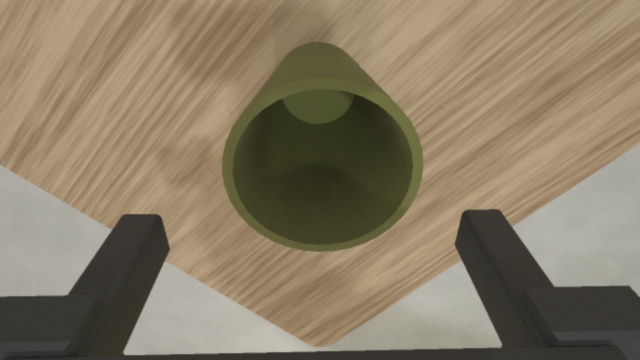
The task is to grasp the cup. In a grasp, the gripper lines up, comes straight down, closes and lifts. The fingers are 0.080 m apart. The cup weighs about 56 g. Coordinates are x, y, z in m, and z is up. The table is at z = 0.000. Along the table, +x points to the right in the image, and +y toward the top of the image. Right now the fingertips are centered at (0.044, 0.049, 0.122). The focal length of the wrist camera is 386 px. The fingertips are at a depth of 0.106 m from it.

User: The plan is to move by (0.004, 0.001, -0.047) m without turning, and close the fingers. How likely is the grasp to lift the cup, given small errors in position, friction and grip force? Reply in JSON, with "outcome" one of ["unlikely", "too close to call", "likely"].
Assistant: {"outcome": "likely"}
